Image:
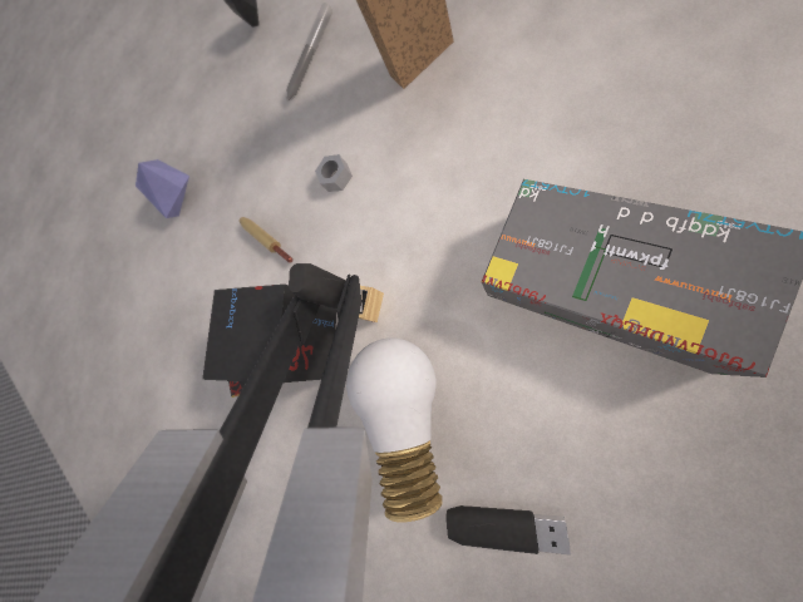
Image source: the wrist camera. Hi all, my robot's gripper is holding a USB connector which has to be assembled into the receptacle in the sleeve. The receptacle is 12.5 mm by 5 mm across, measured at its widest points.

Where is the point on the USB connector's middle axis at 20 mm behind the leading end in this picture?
[337, 293]
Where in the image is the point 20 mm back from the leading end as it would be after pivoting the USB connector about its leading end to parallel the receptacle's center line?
[337, 293]
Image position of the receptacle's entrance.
[360, 301]
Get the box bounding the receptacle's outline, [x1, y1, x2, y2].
[353, 289, 367, 313]
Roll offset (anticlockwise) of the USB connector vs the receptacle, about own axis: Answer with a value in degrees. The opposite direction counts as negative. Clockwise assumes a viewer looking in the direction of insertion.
15.4
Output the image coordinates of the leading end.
[358, 301]
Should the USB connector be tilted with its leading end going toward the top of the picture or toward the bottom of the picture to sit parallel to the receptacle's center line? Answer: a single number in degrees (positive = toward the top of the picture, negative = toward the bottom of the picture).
0.0
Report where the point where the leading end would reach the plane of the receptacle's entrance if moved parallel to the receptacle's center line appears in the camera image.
[361, 302]
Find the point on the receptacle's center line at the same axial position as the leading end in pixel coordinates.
[357, 300]
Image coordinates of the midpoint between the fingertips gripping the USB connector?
[333, 289]
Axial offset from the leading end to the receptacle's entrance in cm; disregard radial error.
0.38 cm
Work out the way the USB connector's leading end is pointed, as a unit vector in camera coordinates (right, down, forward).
[0.35, 0.18, 0.92]
